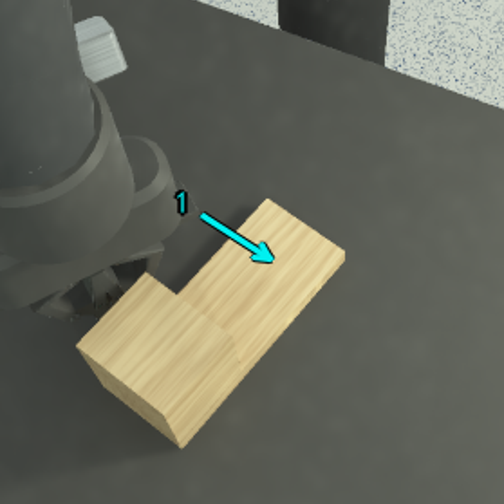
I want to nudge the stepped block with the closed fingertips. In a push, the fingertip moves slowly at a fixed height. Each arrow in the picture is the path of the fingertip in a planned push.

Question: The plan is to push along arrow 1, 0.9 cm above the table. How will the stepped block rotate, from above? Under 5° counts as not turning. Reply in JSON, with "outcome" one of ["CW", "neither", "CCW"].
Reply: {"outcome": "CW"}
